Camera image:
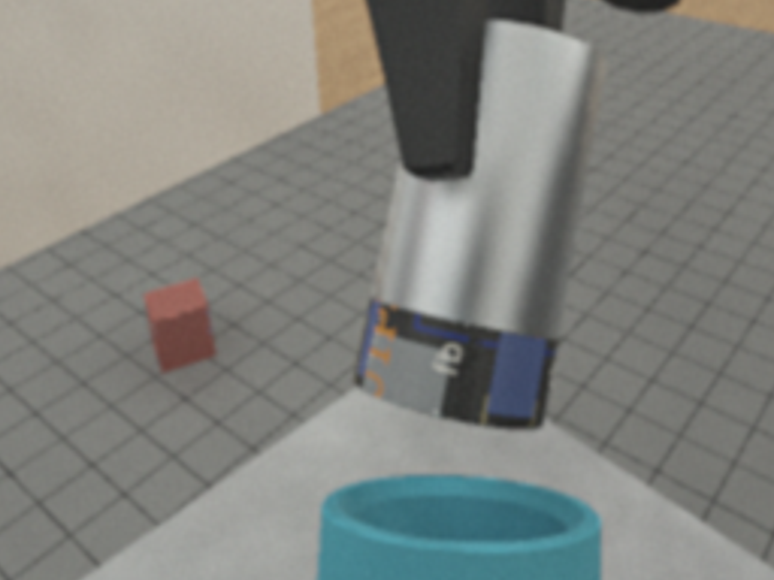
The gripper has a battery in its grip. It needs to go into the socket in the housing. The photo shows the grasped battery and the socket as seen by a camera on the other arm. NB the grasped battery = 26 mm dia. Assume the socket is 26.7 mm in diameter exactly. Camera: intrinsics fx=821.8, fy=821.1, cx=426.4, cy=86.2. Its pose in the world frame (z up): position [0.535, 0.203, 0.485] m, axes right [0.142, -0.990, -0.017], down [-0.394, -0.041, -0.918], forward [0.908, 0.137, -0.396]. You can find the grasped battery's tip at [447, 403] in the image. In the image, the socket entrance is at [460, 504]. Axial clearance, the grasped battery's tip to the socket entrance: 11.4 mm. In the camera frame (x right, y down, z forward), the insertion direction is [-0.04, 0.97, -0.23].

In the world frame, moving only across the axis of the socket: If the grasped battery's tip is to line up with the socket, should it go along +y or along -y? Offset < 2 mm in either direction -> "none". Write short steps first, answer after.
Move right ≈ 2.1 mm, along [0.09, -1.00, -0.03]
Move to the far side ≈ -4.2 mm, along [0.79, 0.09, -0.60]
y: 2.1 × -1.0 + -4.2 × 0.09 = -2.5 mm
Answer: -y
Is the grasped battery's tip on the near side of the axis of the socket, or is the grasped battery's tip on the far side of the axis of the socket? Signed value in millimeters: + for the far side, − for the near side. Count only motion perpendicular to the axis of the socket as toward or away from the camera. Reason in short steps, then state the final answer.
Tip at [447, 403], socket at [460, 504]
Gap along the axis ≈ 11.4 mm
Pushed straight in, it lands at [444, 495]
Its miss has a component of 8.3 px to the far side
Scale that way ≈ 1.98 px/mm
Offset = 8.3 / 1.98 = 4.2 mm
Answer: 4.2
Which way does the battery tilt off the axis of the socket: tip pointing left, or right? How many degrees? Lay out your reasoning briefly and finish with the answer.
Tip at [447, 403]
50 mm back along its center line: [517, 47]
If it were straight, that would be at [458, 43]
The difference has a component of 58.6 px right
At about 6.84 px/mm, that's 58.6 / 6.84 = 8.6 mm
Its rear end leans asin(8.6 / 50) = 10° that way, so its tip points left
Answer: 10° left
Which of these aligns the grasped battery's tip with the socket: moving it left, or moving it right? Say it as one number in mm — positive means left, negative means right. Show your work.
Tip at [447, 403], socket at [460, 504]
Gap along the axis ≈ 11.4 mm
Pushed straight in, it lands at [444, 495]
Its miss has a component of 16.5 px left
Scale that way ≈ 7.85 px/mm
Offset = 16.5 / 7.85 = 2.1 mm
Answer: -2.1
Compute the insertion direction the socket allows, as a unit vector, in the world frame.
[-0.60, -0.03, -0.80]
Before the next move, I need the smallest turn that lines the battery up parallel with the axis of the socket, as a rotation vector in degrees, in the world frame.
[-8, 1, 6]
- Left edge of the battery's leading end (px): [352, 381]
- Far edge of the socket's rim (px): [460, 480]
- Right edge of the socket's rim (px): [567, 510]
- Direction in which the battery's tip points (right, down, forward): [-0.21, 0.96, -0.20]
